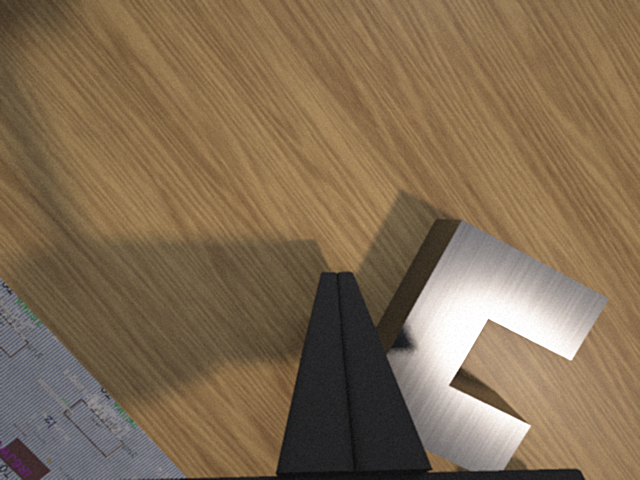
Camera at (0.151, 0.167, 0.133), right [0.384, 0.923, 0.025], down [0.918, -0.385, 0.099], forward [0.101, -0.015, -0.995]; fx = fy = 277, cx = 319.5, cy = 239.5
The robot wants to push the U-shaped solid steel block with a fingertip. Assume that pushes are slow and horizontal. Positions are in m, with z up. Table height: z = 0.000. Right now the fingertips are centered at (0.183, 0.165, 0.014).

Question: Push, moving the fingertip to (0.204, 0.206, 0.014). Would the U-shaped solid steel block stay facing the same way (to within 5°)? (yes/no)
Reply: no
